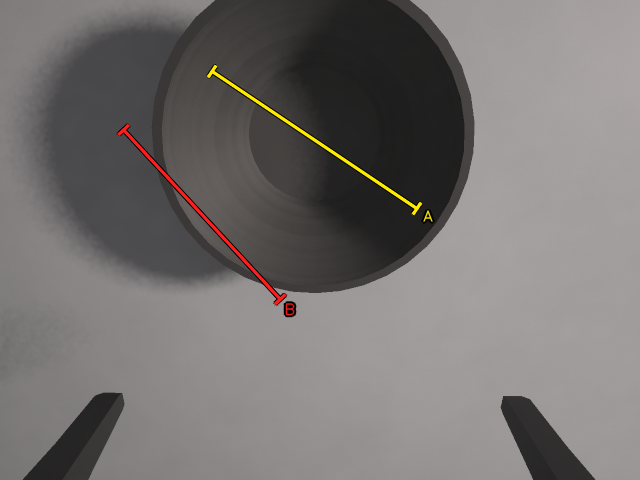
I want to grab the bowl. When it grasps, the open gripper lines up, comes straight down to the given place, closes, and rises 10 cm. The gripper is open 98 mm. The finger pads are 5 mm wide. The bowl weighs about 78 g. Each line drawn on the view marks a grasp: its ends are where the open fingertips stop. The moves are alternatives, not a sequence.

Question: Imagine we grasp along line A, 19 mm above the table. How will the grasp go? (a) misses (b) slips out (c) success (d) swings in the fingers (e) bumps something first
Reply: e

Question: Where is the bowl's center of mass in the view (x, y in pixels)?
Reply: (314, 143)

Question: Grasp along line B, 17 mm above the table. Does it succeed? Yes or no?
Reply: No
